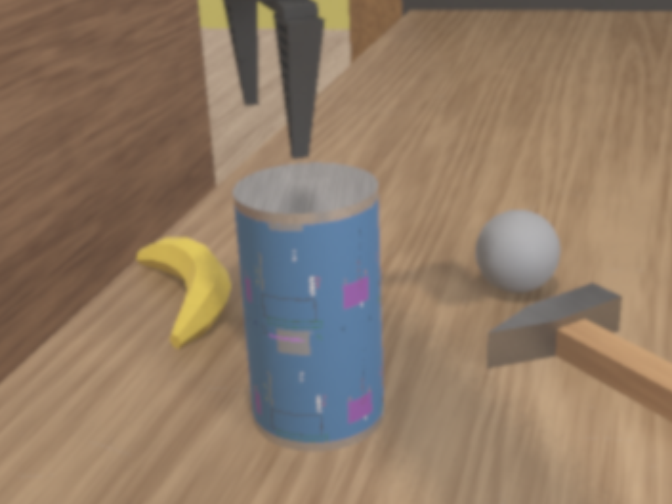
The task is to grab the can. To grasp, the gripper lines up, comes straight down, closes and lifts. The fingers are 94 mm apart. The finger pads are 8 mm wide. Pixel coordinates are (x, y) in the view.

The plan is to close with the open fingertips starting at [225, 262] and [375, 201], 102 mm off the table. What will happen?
It's held firmly, and lifts cleanly.
